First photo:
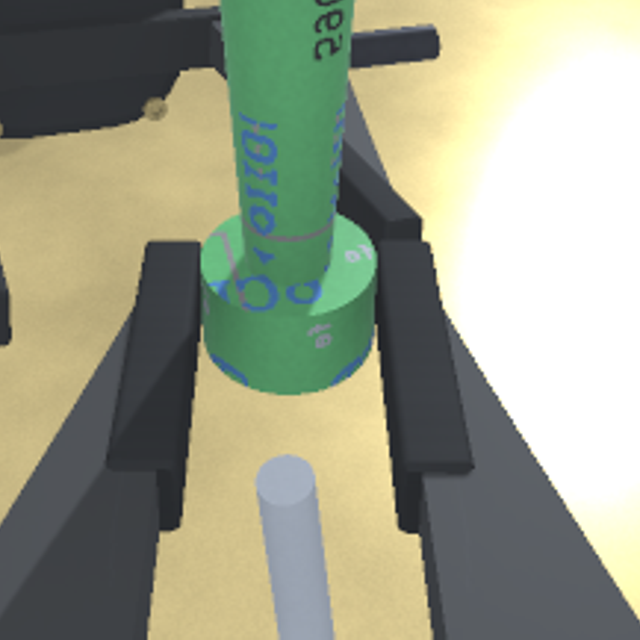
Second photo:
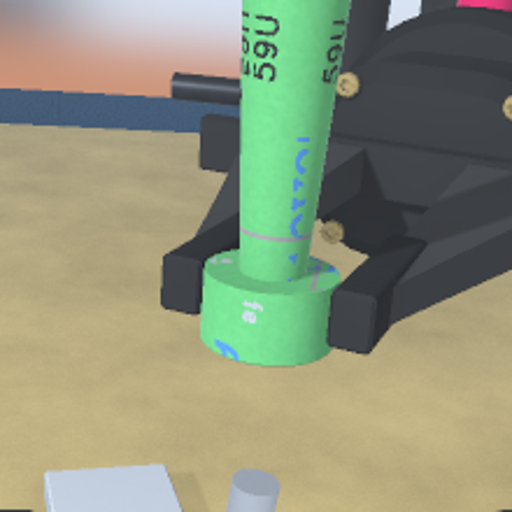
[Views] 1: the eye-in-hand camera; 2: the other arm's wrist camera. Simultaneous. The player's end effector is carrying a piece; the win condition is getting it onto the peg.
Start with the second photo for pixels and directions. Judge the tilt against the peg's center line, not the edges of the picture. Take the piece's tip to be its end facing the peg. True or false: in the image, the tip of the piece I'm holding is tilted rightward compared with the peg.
True

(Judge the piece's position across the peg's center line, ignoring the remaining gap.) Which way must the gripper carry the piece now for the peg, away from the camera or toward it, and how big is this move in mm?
Toward the camera, 0.7 mm.

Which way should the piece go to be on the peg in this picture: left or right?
right
